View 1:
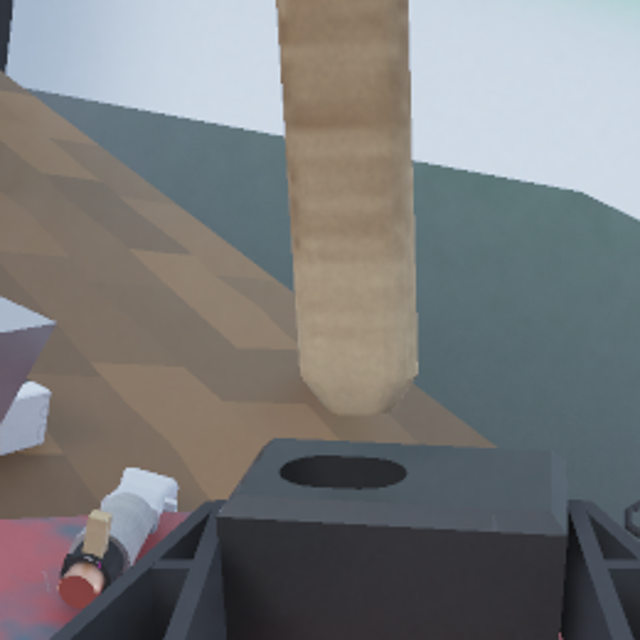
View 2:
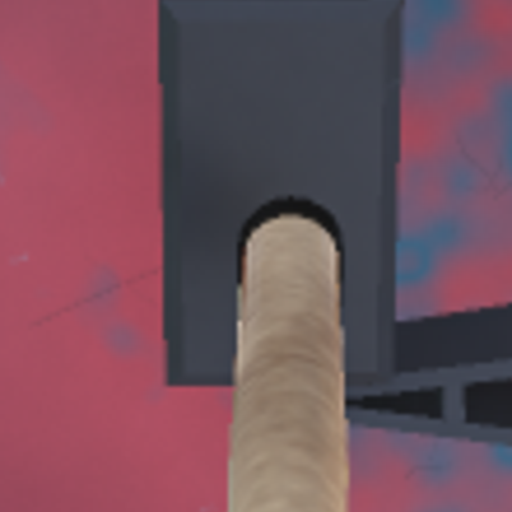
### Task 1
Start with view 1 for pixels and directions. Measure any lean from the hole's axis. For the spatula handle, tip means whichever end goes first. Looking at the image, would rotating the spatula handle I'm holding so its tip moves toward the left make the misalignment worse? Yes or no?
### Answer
No
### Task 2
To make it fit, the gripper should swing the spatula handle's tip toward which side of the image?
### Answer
Left
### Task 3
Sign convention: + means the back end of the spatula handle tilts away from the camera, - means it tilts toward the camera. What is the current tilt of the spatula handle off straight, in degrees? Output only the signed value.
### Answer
+3
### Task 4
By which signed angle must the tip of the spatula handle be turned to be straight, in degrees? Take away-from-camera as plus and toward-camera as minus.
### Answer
+3°
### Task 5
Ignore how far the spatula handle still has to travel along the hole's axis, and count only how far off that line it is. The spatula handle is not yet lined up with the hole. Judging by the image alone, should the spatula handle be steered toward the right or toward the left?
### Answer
Toward the left
